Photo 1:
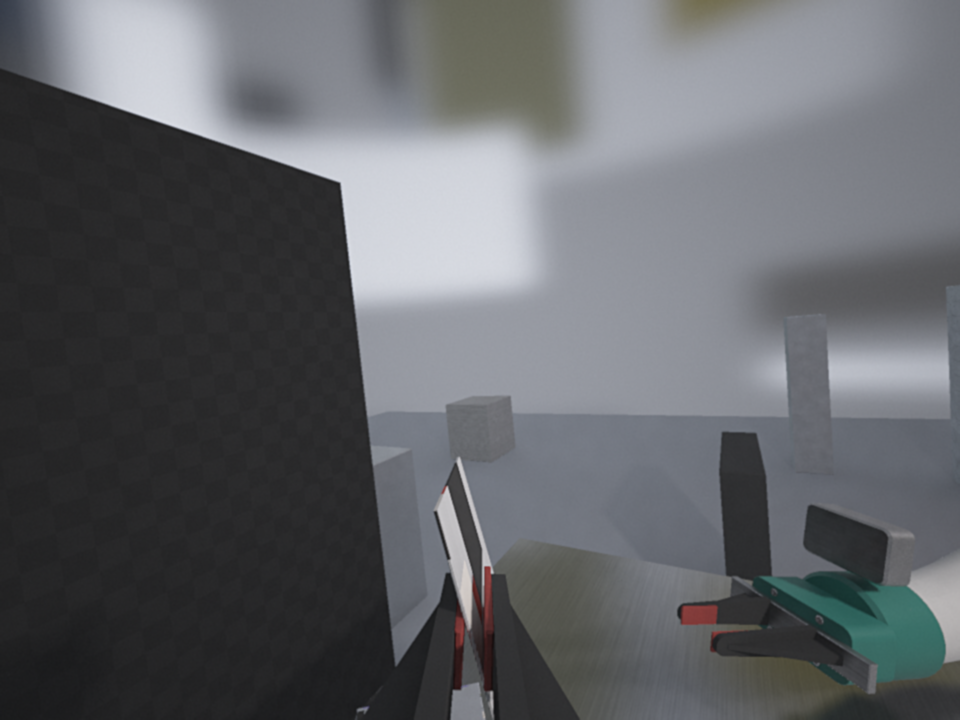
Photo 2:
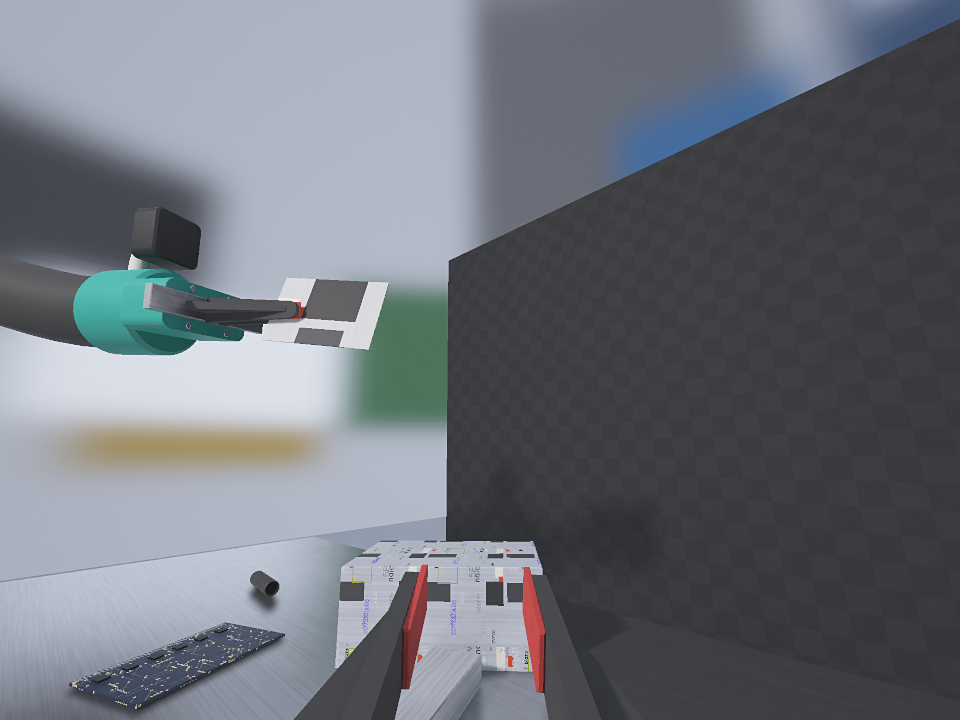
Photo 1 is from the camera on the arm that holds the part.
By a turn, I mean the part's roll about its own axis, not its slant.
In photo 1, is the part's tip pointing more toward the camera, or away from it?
Away

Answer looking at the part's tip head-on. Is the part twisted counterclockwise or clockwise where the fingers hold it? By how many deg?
18.1° clockwise
